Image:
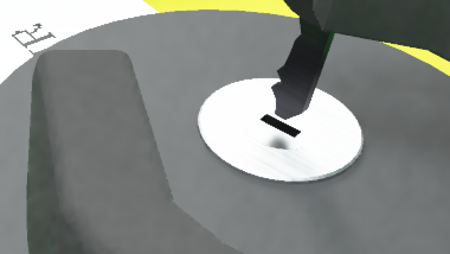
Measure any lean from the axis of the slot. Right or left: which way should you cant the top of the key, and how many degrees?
Left, 4.3 degrees

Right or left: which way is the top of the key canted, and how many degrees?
Right, 4.3 degrees
